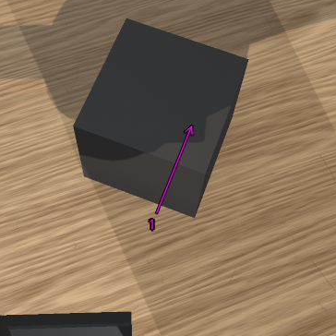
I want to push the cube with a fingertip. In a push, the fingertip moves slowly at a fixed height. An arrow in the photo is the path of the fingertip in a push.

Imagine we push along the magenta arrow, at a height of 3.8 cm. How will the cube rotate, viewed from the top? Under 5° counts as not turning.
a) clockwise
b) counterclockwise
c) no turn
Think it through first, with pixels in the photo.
The push goes from [156, 212] to [191, 126].
In the photo, it goes mostly up.
The center of mass is at [161, 121]. Projected to the push's height, it's at [161, 115].
The push's line passes right of the center of mass.
Pushing up, right of the center of mass, turns it counterclockwise.
Answer: b
